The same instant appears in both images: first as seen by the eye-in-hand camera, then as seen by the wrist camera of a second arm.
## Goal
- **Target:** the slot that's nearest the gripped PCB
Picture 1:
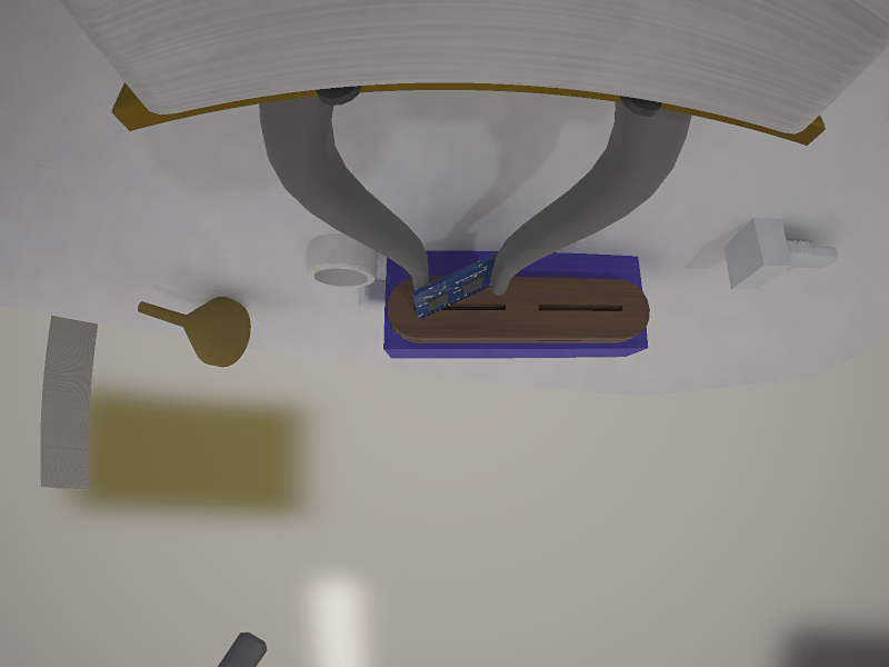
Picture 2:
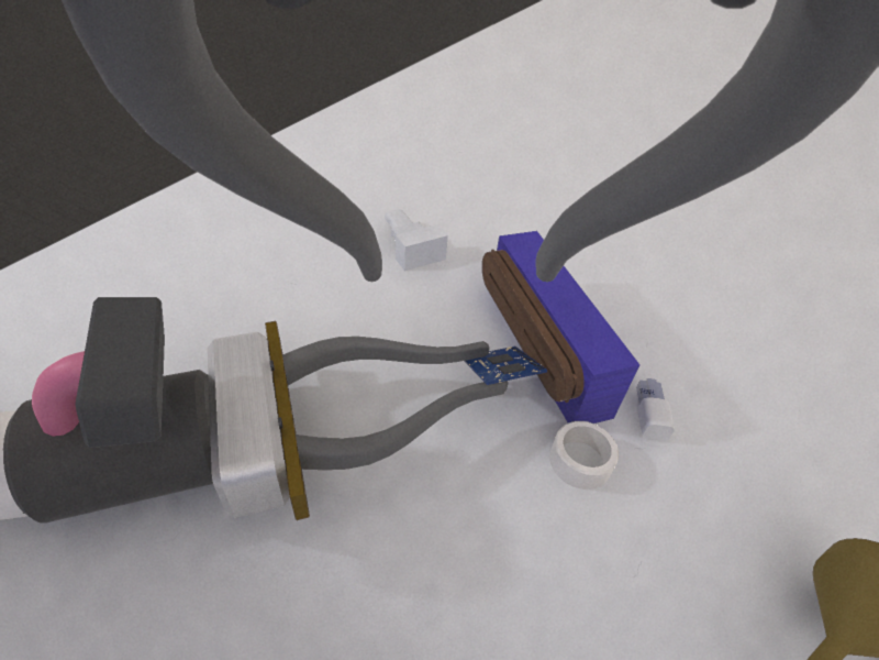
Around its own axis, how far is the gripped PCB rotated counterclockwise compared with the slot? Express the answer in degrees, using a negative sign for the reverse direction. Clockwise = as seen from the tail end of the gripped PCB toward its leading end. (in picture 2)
26

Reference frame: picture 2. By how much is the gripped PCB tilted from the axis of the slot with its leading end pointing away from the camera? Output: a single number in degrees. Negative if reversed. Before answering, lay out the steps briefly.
Leading end at (530, 358)
30 mm back along its center line: (478, 369)
If it were straight, that would be at (478, 369)
The difference has a component of 0.0 px toward the camera
At about 0.62 px/mm, that's 0.0 / 0.62 = 0.0 mm
Its tail end leans asin(0.0 / 30) = 0° that way
Answer: 0

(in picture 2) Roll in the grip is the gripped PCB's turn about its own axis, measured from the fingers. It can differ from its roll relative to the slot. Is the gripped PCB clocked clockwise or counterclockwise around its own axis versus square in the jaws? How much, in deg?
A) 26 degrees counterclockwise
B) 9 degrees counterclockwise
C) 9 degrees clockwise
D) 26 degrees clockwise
A

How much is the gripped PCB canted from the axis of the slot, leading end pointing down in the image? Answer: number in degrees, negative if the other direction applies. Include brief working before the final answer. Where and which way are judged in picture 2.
Leading end at (530, 358)
30 mm back along its center line: (478, 369)
If it were straight, that would be at (478, 369)
The difference has a component of 0.0 px down in the image
At about 1.94 px/mm, that's 0.0 / 1.94 = 0.0 mm
Its tail end leans asin(0.0 / 30) = 0° that way
Answer: 0

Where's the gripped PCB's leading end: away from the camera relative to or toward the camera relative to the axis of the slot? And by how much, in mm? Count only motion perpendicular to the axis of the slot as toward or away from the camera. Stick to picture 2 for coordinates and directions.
away, 1.7 mm
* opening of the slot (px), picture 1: (459, 307)
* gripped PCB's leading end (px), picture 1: (460, 298)
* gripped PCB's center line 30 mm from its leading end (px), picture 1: (463, 273)
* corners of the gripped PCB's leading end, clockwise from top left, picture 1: (417, 316), (499, 278), (501, 281), (419, 320)
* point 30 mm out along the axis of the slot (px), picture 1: (462, 283)
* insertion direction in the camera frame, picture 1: [0.00, 0.20, 0.98]
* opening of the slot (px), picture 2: (538, 353)
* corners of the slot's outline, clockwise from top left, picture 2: (524, 328), (554, 378), (553, 381), (523, 331)
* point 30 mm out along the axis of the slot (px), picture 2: (486, 364)
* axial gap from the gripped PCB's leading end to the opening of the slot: 4.2 mm
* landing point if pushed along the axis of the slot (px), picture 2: (537, 356)
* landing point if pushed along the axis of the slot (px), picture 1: (459, 301)
